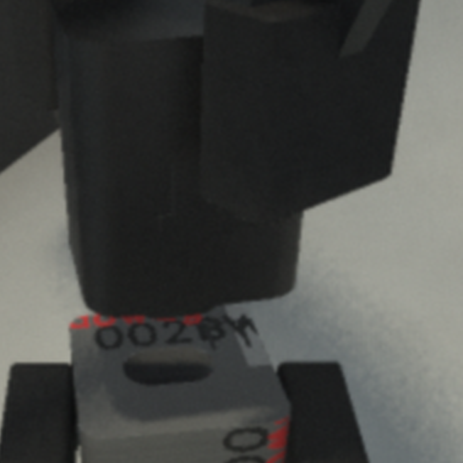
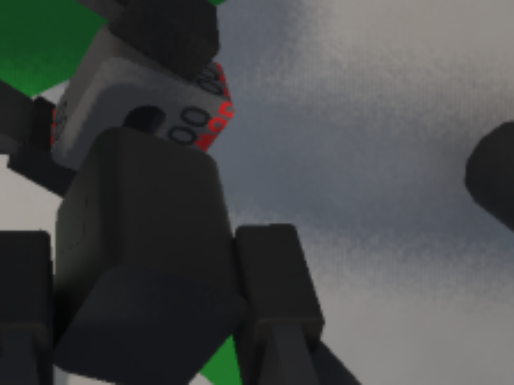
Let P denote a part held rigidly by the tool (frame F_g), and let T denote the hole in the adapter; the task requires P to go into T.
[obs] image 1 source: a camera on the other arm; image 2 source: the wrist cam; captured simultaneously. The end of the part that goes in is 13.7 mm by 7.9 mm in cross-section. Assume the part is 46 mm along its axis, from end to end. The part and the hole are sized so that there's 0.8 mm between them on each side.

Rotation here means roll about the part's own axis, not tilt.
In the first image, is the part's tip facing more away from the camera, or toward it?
Away
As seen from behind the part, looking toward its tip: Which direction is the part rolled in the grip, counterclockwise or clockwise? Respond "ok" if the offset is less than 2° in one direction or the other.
Clockwise
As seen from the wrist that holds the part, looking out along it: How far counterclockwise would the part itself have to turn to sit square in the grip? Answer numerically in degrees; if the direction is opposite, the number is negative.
24
